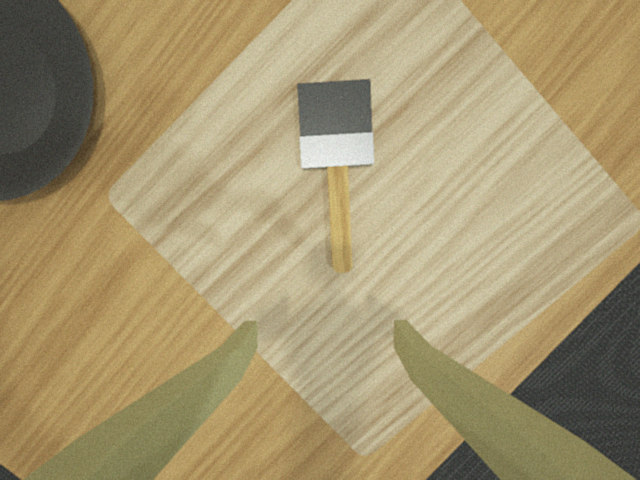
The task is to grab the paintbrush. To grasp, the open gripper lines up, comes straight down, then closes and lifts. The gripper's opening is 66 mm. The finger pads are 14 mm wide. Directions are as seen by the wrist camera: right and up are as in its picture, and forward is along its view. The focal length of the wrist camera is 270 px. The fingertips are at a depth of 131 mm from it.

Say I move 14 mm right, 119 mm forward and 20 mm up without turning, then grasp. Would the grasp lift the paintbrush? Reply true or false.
true

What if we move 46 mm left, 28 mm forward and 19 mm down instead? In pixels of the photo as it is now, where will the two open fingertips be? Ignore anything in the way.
[189, 351] and [301, 351]

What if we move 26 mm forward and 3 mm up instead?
[267, 314] and [381, 314]

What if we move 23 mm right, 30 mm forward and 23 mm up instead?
[307, 278] and [418, 278]

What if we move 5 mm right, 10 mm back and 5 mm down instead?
[264, 352] and [411, 352]

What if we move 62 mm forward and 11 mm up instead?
[277, 288] and [369, 288]

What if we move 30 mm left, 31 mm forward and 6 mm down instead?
[219, 326] and [329, 325]

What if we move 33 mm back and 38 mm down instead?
[236, 471] and [419, 472]

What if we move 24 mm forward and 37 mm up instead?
[267, 255] and [382, 254]
